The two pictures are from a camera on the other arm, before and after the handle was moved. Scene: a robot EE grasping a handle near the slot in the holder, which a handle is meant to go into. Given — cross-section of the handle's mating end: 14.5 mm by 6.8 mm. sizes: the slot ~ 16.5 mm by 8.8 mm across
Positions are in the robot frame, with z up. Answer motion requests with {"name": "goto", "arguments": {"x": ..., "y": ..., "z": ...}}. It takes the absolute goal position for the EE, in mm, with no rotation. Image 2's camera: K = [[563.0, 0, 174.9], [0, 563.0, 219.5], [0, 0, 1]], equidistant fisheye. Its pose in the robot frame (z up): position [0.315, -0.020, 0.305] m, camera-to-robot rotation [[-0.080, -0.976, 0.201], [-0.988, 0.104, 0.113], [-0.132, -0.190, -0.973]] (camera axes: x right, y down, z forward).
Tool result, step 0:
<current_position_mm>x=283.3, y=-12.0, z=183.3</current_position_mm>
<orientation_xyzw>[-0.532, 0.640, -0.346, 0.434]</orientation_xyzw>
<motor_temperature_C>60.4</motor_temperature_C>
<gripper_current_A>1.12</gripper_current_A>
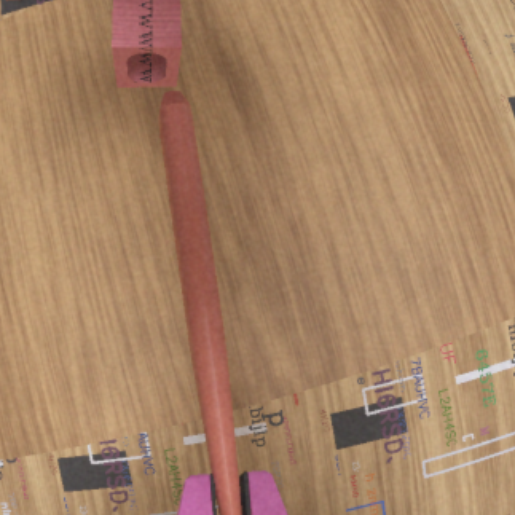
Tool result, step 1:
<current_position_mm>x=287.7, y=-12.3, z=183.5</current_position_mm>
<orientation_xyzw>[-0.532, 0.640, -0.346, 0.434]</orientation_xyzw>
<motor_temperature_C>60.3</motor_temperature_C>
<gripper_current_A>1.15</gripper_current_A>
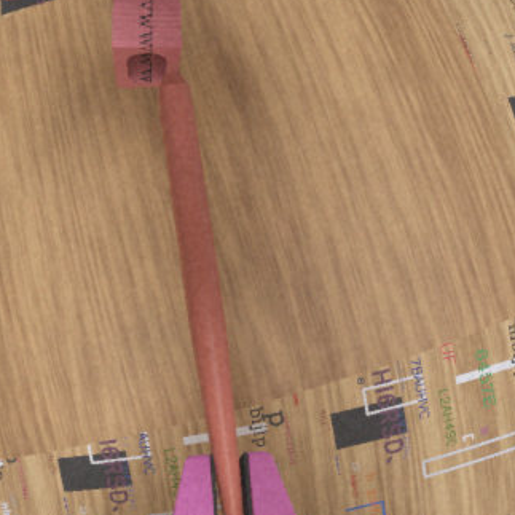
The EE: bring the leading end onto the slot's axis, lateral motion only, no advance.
{"name": "goto", "arguments": {"x": 288.0, "y": -6.9, "z": 184.7}}
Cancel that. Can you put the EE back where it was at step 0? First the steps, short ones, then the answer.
Now at x=287.7, y=-12.3, z=183.5
Move by x=-4.4, y=0.3, z=-0.2
x: 287.7 - 4.4 = 283.3
y: -12.3 + 0.3 = -12.0
z: 183.5 - 0.2 = 183.3
Answer: {"name": "goto", "arguments": {"x": 283.3, "y": -12.0, "z": 183.3}}
